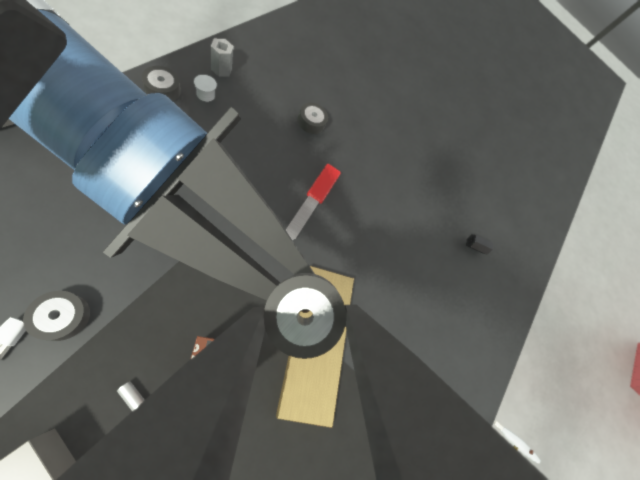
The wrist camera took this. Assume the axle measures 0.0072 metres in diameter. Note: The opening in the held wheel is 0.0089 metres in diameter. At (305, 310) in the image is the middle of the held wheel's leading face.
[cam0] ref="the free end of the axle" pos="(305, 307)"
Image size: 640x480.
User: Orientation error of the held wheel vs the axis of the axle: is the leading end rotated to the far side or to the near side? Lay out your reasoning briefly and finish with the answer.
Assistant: If it were straight, the held wheel would be seen about 17° from end-on
It's seen about 12° from end-on
Its tail end leans 17 - 12 = 5° to the near side, so its leading end points to the far side
=> far side

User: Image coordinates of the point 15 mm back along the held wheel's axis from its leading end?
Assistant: (305, 315)

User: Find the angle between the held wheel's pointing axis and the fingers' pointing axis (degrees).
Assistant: 14 deg

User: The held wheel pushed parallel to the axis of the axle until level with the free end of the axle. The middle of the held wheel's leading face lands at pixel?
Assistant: (305, 309)

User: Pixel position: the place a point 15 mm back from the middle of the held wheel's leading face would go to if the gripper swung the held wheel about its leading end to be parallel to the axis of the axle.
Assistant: (305, 318)
